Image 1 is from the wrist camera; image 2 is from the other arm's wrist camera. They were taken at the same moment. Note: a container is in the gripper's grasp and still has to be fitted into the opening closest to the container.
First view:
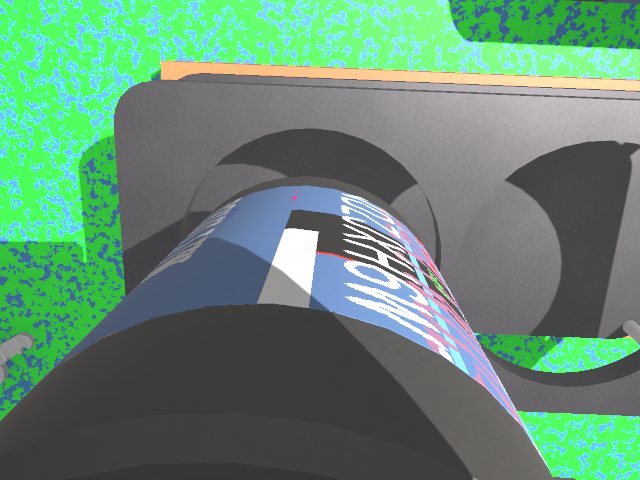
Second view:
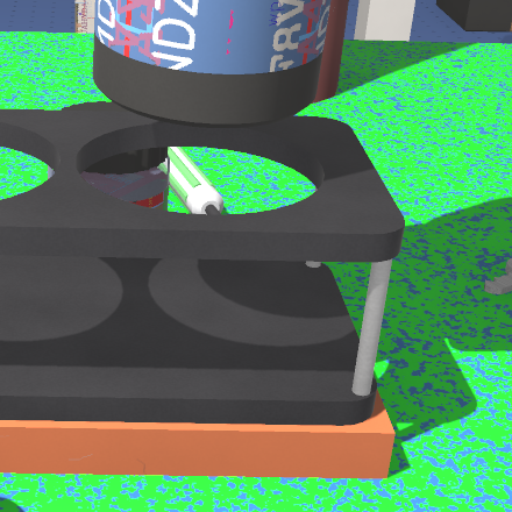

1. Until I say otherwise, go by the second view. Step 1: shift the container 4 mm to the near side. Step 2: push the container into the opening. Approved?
Not yet. Tilt the container's tail end 3° to the far side, pivoting on its leading end. Then make that move, and guide it straight in.
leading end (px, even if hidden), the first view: (306, 305)
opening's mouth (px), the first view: (309, 260)
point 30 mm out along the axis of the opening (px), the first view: (305, 306)
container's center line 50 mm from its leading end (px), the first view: (289, 420)
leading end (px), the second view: (203, 87)
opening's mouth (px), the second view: (199, 164)
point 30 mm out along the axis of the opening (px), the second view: (206, 61)
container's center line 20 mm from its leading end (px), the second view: (210, 16)
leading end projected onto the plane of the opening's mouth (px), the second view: (198, 159)
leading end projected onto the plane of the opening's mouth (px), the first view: (308, 273)
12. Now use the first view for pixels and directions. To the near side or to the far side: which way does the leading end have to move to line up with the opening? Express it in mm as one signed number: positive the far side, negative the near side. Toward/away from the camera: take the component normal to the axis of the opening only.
-4
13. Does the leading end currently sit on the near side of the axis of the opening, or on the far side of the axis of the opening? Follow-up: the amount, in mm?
far side, 4 mm
